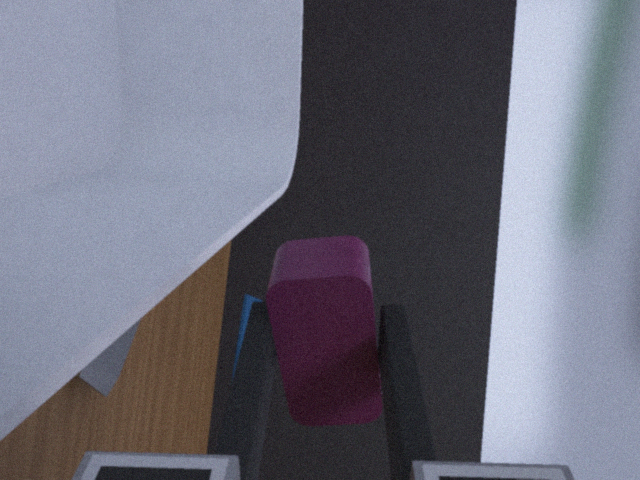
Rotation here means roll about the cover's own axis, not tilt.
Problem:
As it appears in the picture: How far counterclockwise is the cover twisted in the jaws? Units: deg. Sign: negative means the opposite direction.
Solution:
8
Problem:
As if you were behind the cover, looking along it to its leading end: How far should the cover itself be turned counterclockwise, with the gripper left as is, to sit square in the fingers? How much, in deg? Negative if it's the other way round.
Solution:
-8
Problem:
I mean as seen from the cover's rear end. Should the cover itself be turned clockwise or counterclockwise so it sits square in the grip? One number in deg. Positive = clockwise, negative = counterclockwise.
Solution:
8
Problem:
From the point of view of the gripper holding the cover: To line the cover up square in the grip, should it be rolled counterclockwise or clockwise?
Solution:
Clockwise
